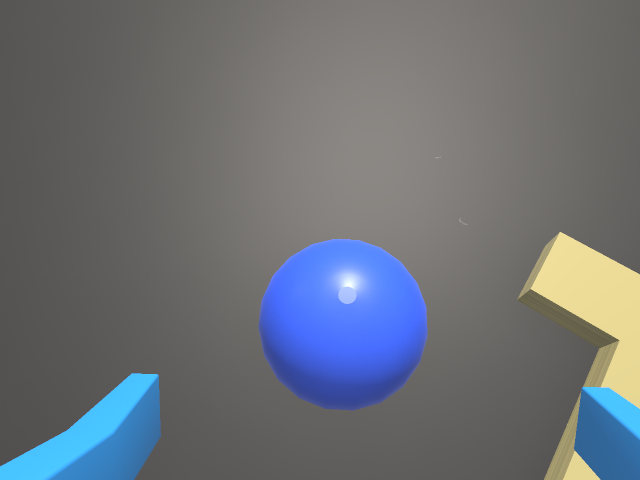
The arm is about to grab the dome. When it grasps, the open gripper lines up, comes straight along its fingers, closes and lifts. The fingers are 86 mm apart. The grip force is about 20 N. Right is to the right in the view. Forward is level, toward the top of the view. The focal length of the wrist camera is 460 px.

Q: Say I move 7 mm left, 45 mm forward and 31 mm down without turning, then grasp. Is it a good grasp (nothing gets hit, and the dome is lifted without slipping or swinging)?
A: No

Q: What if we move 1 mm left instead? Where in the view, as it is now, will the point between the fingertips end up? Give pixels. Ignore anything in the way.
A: [363, 412]

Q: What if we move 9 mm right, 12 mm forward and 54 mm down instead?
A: [379, 390]

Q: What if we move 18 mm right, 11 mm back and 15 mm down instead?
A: [445, 471]

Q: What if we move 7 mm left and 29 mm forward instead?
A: [331, 278]
